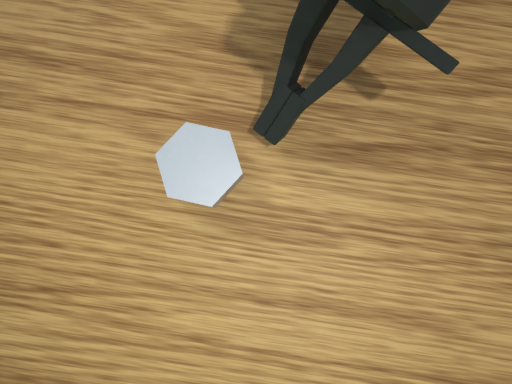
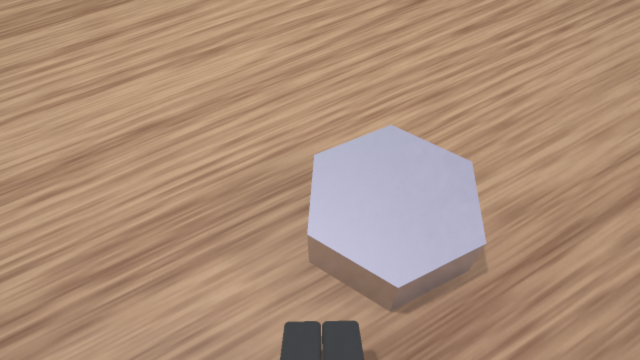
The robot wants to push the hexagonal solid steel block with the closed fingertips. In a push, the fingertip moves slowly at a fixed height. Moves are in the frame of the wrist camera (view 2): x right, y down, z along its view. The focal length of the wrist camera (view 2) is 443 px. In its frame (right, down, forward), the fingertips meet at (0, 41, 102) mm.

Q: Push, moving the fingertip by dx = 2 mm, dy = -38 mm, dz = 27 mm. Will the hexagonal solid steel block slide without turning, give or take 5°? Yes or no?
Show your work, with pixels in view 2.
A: The push goes from (322, 359) to (329, 193).
In view 2, it goes mostly up.
The center of mass is at (390, 211). Projected to the push's height, it's at (392, 204).
The push's line passes left of the center of mass.
Pushing up, left of the center of mass, turns it clockwise.
Answer: No
